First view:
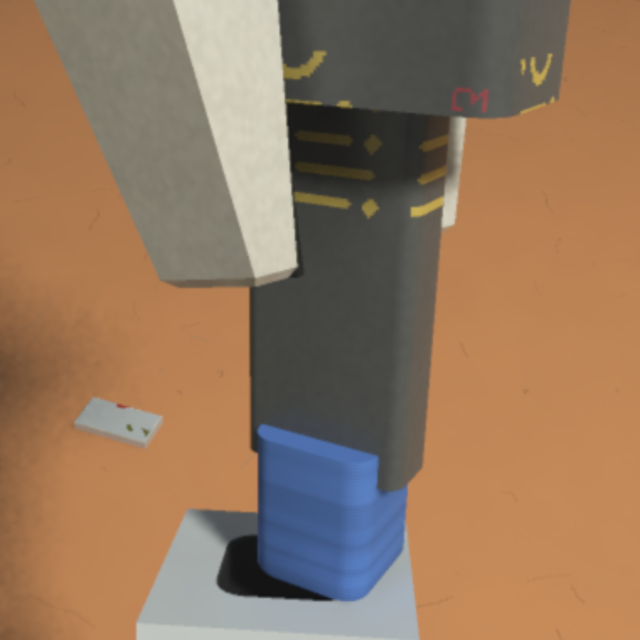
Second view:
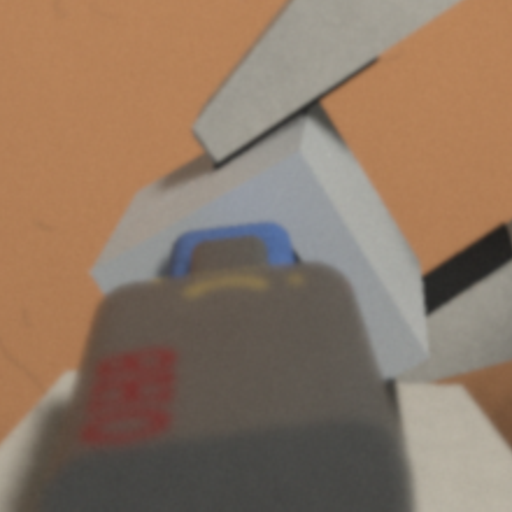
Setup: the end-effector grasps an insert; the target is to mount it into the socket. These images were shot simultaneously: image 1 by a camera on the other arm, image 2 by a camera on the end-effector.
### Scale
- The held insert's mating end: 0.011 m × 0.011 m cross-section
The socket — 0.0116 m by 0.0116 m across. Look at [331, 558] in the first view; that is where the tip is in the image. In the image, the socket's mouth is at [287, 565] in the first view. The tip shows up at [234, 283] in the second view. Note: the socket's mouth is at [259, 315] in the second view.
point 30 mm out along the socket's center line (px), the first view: [298, 240]
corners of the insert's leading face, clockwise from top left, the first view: [252, 569], [309, 515], [406, 546], [357, 607]
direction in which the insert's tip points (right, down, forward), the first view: [-0.02, 0.92, 0.39]
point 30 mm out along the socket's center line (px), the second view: [219, 494]
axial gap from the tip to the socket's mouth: 1.0 mm
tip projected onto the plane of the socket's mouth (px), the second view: [235, 279]
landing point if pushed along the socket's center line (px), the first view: [330, 568]
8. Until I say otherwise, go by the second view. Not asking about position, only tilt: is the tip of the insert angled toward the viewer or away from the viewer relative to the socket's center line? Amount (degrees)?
5° away
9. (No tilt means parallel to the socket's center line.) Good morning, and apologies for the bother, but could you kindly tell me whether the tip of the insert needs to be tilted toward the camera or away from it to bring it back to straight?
Toward
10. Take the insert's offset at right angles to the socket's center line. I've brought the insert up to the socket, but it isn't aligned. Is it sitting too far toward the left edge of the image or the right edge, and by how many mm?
The left edge, 2.9 mm
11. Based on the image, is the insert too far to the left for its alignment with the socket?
Yes
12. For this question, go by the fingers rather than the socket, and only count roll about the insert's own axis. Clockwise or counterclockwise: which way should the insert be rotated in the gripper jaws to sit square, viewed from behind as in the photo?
Clockwise
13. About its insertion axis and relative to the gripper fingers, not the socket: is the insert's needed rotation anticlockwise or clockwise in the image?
clockwise
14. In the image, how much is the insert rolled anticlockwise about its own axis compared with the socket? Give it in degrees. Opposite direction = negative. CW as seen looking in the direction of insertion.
-26
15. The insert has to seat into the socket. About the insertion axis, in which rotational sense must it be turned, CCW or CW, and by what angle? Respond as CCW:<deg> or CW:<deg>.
CCW:26
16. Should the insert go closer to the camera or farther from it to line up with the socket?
Farther
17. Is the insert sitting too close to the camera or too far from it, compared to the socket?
Too close
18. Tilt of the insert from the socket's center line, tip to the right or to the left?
left
